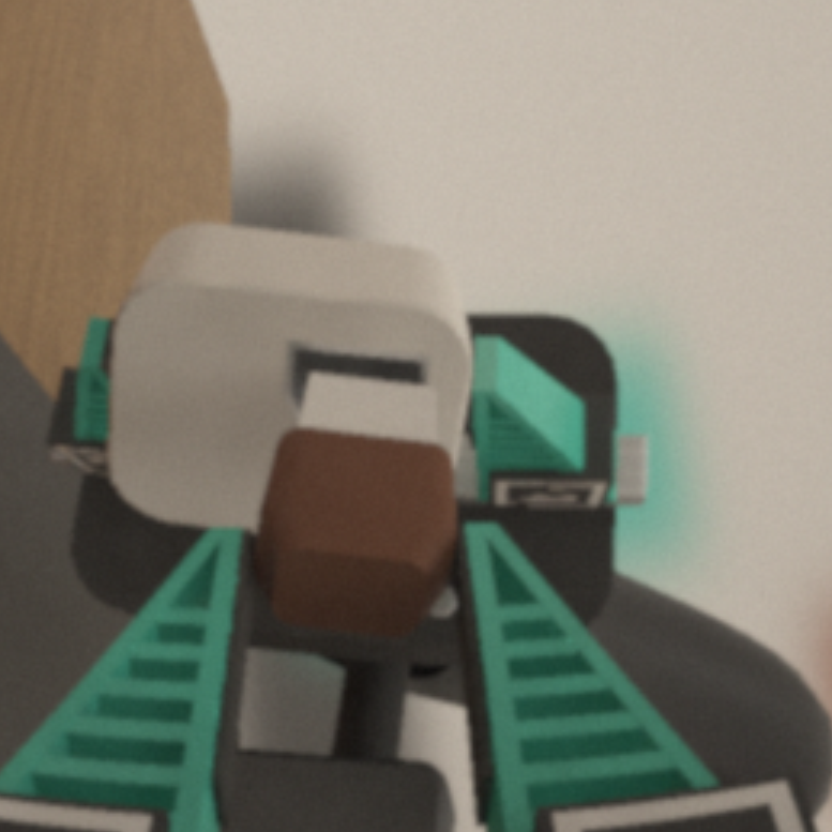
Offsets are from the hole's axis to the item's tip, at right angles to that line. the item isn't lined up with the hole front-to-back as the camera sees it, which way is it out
back, away from the camera
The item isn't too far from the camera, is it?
Yes, it is.
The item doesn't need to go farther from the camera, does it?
No, it doesn't.
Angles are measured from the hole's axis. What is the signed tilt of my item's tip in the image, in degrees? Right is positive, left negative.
2°
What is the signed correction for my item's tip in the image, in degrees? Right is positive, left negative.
-2°
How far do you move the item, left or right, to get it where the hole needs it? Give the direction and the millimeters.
1.6 mm left
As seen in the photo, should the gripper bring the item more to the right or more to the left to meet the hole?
It should bring it more to the left.
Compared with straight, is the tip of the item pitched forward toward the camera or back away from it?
The tip is pitched back away from the camera.
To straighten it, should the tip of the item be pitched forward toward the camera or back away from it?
The tip should be pitched forward toward the camera.
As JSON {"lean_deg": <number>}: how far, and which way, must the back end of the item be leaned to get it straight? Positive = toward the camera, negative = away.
{"lean_deg": -2}
